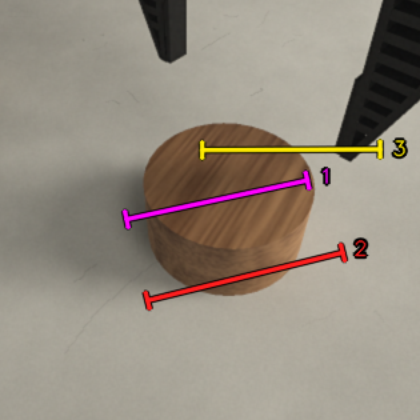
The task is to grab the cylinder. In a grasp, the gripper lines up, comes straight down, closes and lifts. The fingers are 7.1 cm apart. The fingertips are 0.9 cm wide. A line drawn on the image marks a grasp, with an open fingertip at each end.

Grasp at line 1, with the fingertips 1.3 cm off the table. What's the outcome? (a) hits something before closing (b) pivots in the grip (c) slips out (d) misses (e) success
e
